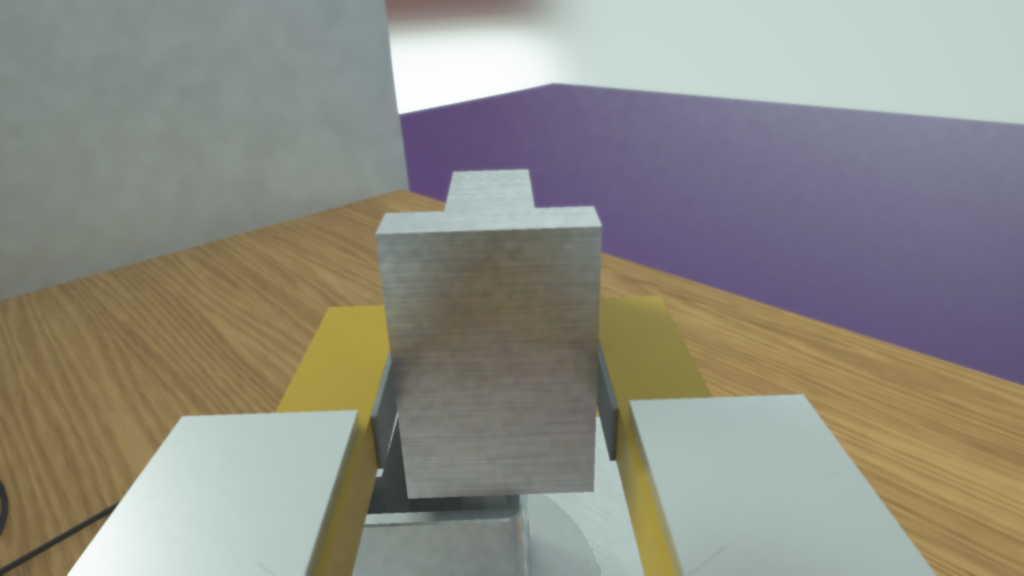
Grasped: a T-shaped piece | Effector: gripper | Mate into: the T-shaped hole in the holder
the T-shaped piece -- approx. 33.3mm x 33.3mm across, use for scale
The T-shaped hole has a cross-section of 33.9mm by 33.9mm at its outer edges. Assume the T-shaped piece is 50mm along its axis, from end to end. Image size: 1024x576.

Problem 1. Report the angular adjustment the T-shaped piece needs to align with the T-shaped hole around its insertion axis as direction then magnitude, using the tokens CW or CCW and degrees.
CW 2
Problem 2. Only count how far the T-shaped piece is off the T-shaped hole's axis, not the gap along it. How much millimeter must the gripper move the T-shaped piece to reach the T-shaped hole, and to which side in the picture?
15.6 mm to the left
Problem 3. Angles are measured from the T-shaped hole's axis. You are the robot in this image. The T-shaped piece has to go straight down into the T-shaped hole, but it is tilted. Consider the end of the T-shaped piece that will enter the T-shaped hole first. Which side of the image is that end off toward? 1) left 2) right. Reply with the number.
1
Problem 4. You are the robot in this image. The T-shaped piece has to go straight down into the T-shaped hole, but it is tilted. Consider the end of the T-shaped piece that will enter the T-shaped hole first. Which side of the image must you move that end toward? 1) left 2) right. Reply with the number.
2
